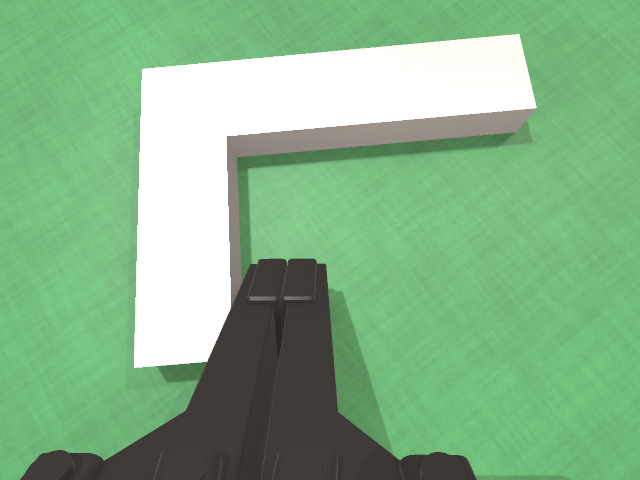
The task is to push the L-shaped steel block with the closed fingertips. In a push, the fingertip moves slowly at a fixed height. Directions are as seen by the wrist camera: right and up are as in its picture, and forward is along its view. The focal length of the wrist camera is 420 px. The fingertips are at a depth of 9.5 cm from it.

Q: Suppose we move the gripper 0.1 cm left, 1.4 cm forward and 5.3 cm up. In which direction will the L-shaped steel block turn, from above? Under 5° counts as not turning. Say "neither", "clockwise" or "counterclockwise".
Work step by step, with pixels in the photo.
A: The push goes from (290, 299) to (288, 87).
In the photo, it goes mostly up.
The center of mass is at (286, 150).
The push's line passes through the center of mass.
Pushing up, through the center of mass, slides it with almost no turn.
Answer: neither

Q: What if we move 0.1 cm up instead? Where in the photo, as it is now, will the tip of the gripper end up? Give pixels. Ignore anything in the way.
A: (290, 297)
